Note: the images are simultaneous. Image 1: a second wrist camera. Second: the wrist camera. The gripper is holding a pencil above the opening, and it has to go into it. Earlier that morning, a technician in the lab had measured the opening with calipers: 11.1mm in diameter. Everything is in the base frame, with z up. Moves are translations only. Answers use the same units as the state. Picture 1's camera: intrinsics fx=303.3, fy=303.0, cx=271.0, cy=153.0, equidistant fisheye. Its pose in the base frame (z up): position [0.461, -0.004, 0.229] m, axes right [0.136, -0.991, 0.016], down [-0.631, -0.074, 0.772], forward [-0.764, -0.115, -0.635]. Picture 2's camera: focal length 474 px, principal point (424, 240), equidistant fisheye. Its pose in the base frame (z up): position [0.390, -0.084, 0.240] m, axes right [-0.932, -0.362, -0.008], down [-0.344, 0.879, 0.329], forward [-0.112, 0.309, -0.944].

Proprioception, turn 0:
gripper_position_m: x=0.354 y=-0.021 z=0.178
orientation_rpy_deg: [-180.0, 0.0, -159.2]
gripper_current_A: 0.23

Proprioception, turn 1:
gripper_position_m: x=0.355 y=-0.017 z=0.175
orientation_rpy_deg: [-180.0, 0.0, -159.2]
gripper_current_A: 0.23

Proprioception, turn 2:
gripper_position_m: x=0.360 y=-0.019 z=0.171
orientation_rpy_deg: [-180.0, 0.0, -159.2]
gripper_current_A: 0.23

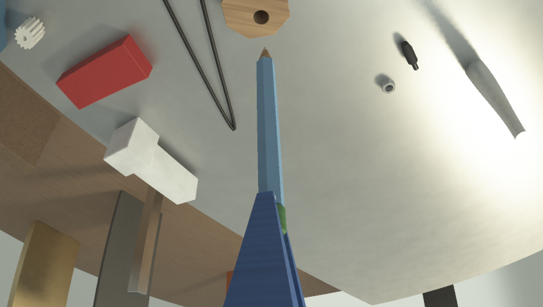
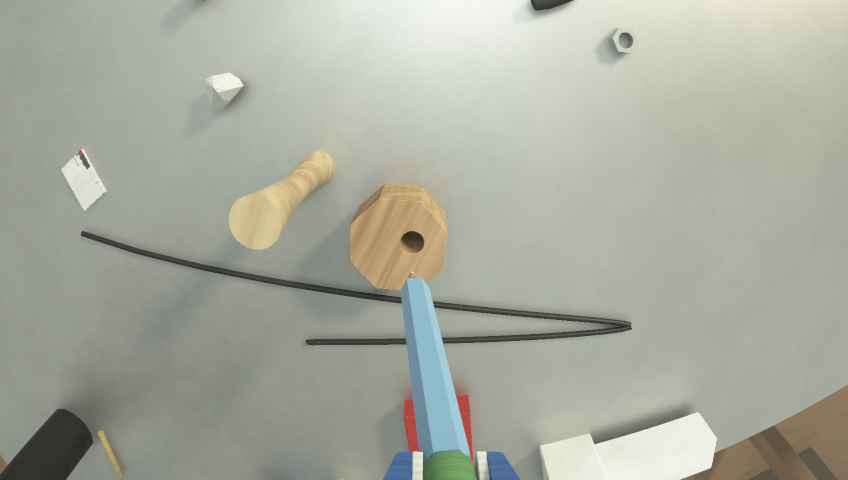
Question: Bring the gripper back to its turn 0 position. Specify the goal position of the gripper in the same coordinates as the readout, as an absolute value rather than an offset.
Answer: x=0.354 y=-0.021 z=0.178
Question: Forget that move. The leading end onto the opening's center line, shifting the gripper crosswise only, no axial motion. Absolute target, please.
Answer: x=0.360 y=-0.016 z=0.171
